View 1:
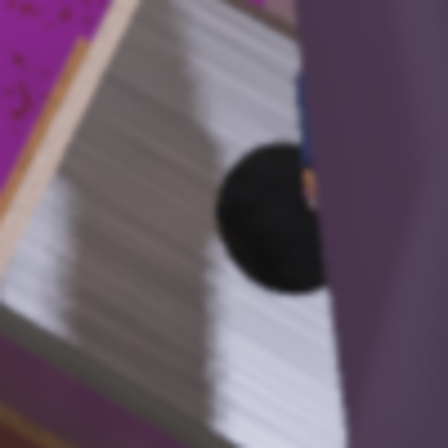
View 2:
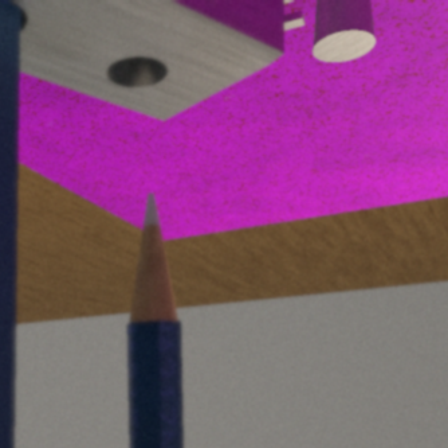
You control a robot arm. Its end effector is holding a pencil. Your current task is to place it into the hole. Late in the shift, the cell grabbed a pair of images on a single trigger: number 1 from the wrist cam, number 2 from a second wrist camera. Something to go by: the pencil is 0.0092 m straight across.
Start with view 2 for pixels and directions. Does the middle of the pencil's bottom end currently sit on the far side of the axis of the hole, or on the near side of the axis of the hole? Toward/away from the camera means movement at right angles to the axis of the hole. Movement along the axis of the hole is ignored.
near side

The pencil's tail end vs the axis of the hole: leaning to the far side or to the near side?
far side

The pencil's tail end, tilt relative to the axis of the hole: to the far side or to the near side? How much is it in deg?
far side, 4 degrees

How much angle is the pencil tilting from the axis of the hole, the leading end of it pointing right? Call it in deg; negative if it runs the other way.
-1

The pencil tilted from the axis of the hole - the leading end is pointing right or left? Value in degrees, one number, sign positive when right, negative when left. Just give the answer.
-1
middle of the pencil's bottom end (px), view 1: (316, 202)
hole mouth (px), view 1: (288, 217)
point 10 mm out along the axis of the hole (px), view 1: (314, 196)
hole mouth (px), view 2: (137, 72)
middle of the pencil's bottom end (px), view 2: (151, 193)
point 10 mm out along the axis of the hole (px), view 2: (136, 132)
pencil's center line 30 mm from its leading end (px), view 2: (154, 380)
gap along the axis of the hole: 2.08 cm
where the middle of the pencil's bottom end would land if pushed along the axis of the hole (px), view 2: (151, 67)
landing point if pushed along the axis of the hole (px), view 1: (260, 246)

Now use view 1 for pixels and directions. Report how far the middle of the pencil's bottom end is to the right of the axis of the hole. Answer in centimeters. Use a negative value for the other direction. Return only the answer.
-0.20

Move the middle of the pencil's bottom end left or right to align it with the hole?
right
